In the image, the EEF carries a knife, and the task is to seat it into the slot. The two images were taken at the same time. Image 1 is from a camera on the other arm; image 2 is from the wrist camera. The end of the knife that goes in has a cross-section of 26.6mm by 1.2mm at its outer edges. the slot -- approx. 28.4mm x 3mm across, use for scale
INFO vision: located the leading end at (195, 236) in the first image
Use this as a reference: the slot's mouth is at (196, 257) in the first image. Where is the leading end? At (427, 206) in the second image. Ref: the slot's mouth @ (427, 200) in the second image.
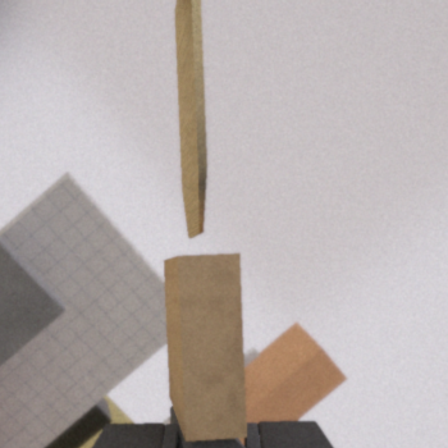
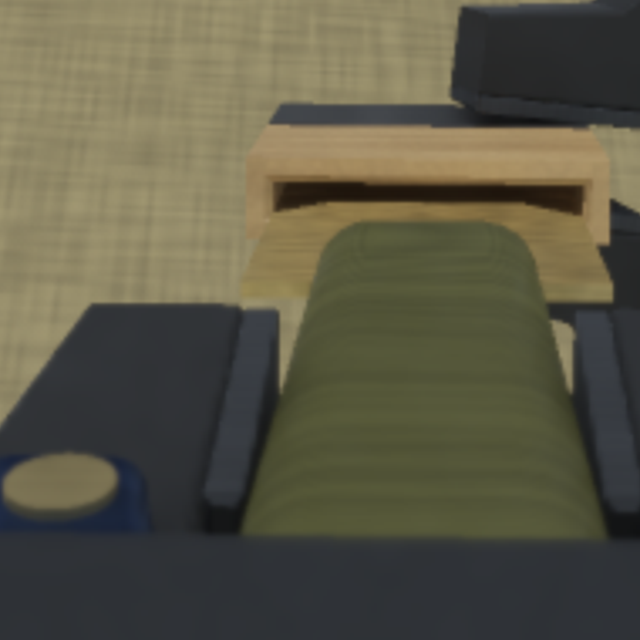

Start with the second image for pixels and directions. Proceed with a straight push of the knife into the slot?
Yes. It's lined up and straight, so guide it straight in.
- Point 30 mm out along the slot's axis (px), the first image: (187, 42)
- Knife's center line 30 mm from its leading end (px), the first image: (186, 21)
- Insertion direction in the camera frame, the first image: [0.04, 1.00, 0.05]
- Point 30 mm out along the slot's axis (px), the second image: (427, 266)
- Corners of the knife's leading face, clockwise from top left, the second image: (333, 201), (522, 204), (521, 210), (333, 208)
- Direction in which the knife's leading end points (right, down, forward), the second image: [0.01, -0.08, 1.00]
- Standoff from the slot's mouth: 3.0 mm
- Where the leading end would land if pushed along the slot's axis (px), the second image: (427, 200)
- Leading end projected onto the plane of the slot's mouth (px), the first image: (196, 257)
